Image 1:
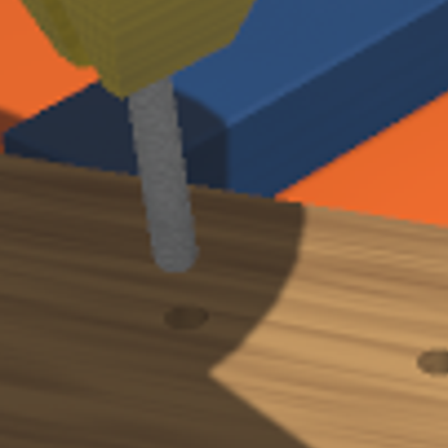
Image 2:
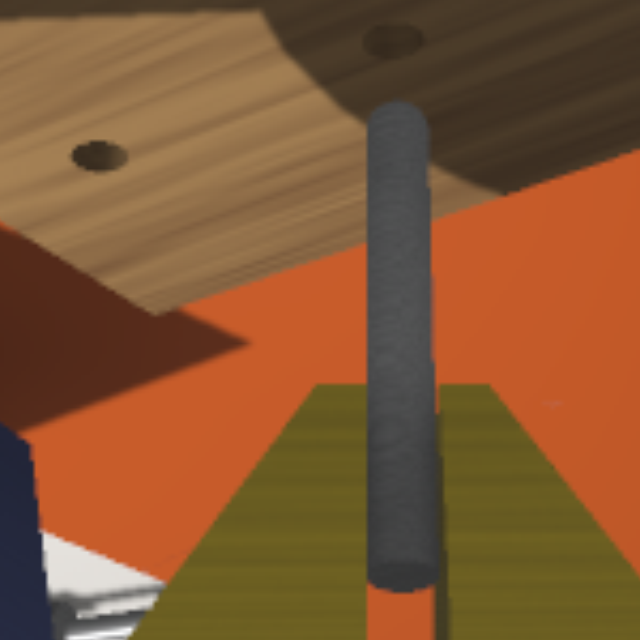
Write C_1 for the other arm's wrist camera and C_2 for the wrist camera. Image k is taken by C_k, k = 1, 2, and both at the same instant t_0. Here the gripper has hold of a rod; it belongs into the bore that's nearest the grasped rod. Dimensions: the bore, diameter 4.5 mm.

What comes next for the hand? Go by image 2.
Swing the rod's tail end 2 degrees to the right and 6 degrees further from the camera, pivoting on its leading end. Move the rod 0.6 mm further from the camera. Then guide it straight in.
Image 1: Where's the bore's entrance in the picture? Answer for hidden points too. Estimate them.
[186, 317]
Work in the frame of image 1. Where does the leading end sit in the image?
[177, 268]
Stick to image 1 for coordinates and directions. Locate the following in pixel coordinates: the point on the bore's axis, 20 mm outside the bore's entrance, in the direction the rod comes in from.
[172, 142]
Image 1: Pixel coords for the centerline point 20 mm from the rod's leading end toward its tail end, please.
[151, 99]
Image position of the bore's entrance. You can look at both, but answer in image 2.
[392, 41]
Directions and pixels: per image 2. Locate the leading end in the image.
[397, 108]
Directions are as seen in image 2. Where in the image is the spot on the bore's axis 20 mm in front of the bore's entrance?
[409, 290]
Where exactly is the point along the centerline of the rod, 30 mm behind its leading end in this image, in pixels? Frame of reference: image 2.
[401, 501]
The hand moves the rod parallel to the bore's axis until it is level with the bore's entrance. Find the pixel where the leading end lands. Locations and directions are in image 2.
[392, 36]
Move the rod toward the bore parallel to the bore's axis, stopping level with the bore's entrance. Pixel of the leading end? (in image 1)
[181, 320]
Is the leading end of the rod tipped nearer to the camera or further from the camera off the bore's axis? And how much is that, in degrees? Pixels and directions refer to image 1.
further, 5 degrees
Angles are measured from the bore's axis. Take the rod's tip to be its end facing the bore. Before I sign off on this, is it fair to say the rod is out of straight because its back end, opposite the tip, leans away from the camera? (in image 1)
No
